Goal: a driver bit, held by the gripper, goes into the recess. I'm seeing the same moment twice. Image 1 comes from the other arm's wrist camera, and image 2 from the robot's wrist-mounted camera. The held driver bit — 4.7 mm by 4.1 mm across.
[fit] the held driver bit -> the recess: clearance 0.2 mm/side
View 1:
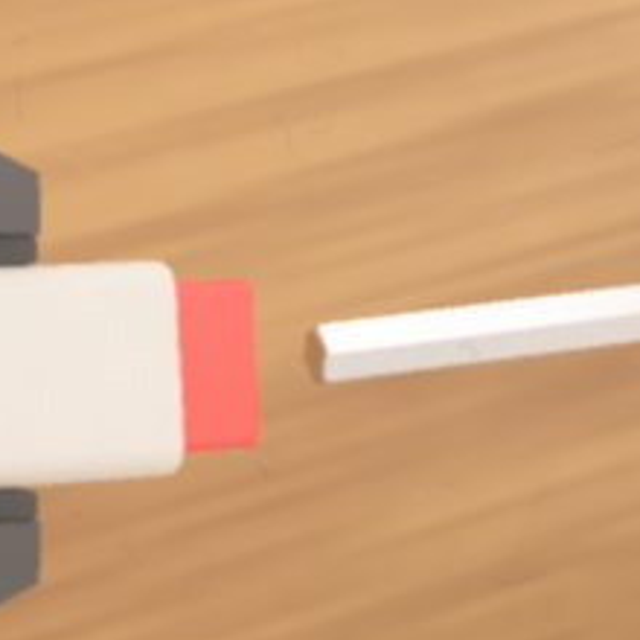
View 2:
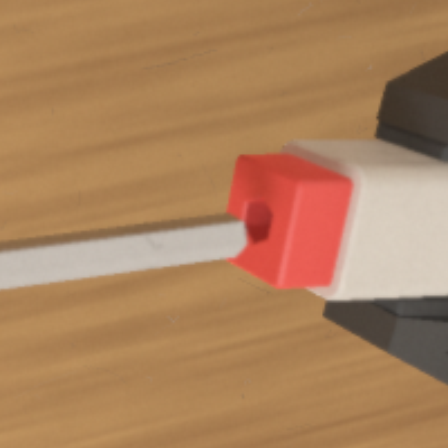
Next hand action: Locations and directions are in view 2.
Tilt the driver bit's back end 5 degrees up in the image and 3 degrees away from the camera, pivoting on its tip. Turn it 24 degrees clockwise, as seen from its back end. Move the driver bit 1 mm up in the image and 4 mm away from the camera. Then slide it straight in.
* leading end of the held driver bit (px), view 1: (314, 356)
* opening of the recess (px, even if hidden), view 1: (225, 363)
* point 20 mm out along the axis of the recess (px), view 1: (459, 349)
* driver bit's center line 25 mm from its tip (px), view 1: (617, 316)
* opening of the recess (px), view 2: (256, 220)
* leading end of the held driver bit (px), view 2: (234, 234)
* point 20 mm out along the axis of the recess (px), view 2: (94, 224)
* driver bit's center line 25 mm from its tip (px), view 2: (27, 261)
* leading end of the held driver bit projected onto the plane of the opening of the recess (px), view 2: (278, 233)
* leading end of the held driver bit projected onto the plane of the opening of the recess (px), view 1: (247, 360)
